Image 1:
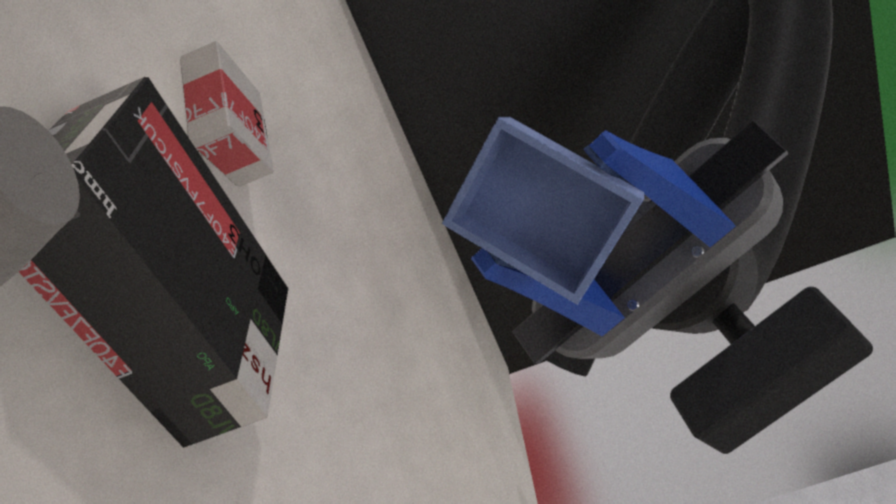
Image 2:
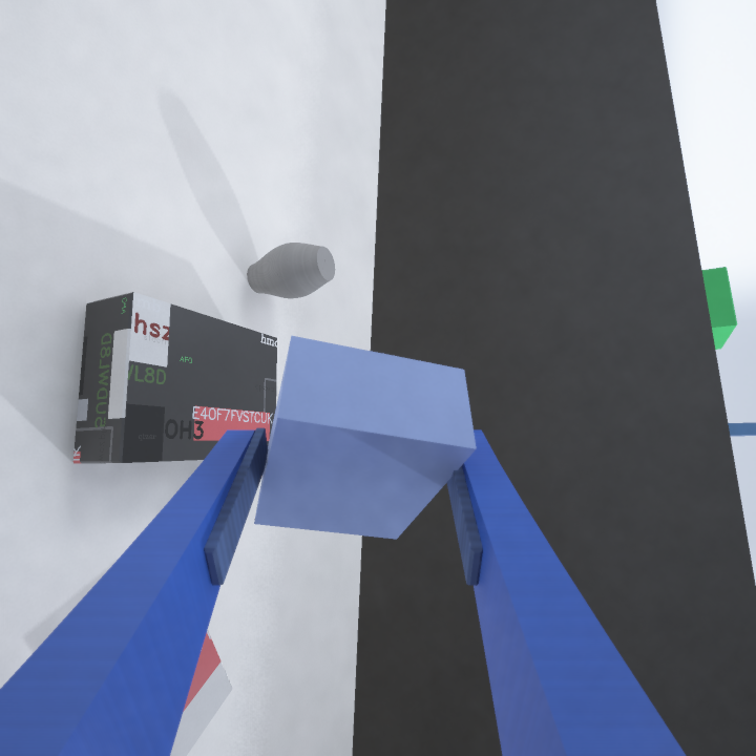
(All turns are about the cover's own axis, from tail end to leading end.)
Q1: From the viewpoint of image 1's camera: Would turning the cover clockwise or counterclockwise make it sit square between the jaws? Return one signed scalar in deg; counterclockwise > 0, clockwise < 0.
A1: -16
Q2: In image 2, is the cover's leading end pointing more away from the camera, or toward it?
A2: away
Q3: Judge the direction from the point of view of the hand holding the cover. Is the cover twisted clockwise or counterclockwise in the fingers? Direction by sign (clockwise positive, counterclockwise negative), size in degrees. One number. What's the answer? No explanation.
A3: 16
